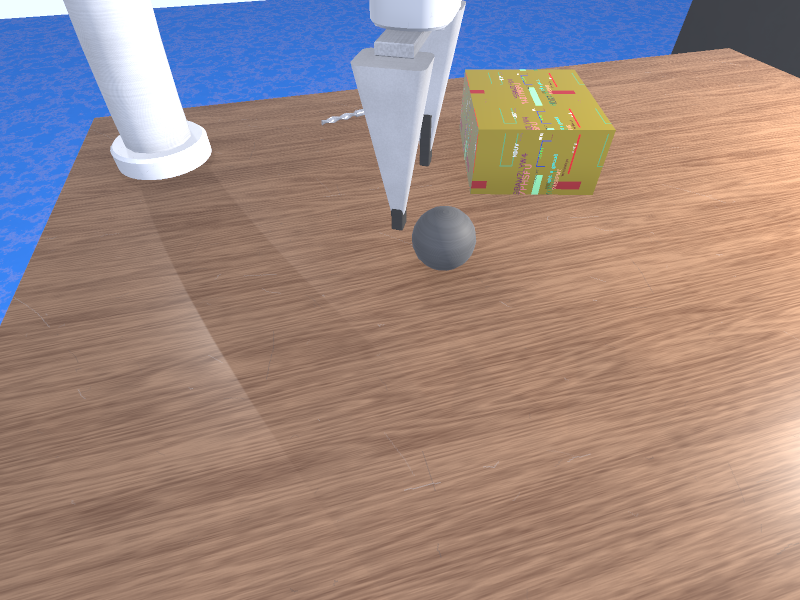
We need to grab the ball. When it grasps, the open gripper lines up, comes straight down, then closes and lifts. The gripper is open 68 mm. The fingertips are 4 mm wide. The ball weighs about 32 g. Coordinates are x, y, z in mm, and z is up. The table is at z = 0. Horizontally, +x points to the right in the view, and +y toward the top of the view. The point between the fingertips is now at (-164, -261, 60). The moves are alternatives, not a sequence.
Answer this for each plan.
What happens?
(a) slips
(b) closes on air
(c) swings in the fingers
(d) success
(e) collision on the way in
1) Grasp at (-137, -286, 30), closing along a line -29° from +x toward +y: a
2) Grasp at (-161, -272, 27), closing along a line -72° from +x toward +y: a
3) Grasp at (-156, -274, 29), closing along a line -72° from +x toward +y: a
